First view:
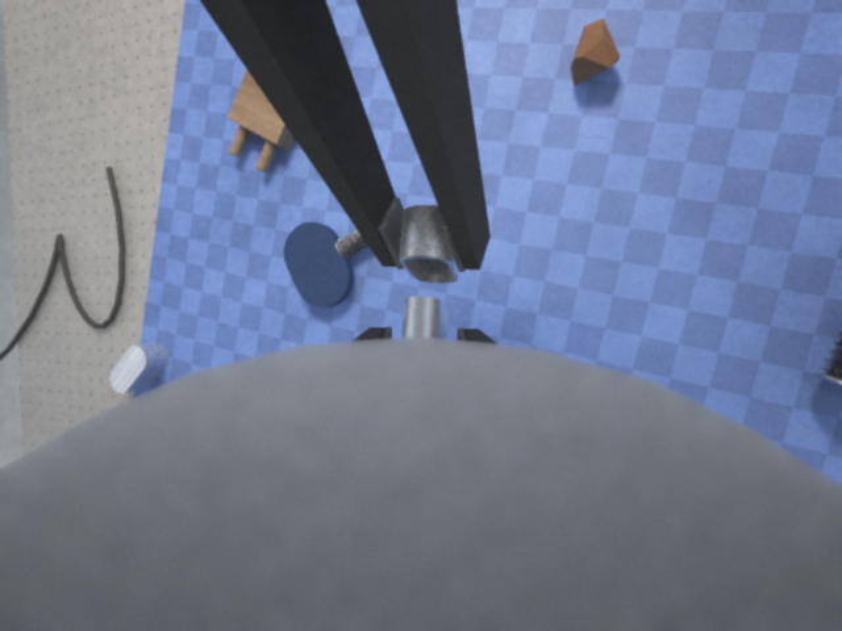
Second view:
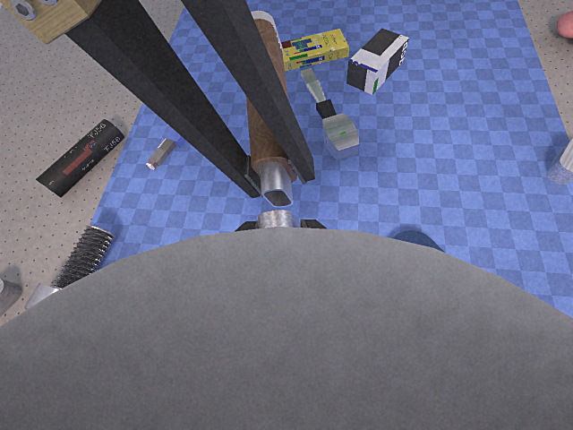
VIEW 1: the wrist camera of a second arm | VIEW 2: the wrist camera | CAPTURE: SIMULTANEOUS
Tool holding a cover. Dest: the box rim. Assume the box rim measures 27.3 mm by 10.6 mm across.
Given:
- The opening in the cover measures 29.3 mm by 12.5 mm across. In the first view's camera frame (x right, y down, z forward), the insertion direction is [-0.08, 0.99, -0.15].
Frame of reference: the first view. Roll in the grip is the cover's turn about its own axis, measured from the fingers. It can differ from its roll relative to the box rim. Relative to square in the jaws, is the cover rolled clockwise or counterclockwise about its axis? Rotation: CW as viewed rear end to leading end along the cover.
counterclockwise
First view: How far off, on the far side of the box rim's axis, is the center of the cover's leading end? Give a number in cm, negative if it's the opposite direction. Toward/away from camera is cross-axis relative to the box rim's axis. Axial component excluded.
-0.09
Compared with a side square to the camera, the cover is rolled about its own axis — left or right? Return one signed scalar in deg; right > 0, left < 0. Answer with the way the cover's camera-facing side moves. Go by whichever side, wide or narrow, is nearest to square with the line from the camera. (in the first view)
-10
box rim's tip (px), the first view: [428, 305]
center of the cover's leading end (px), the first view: [430, 271]
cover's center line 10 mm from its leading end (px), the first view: [432, 239]
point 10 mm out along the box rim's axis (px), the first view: [431, 273]
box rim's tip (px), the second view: [278, 198]
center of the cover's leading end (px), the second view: [279, 219]
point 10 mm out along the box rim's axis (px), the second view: [280, 219]
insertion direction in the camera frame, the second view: [-0.10, -0.96, 0.28]
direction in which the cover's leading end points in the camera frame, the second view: [-0.11, -0.96, 0.28]
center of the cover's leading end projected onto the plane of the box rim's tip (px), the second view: [277, 198]
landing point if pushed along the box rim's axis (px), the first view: [428, 305]
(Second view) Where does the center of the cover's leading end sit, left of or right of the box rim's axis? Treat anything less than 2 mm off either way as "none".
none
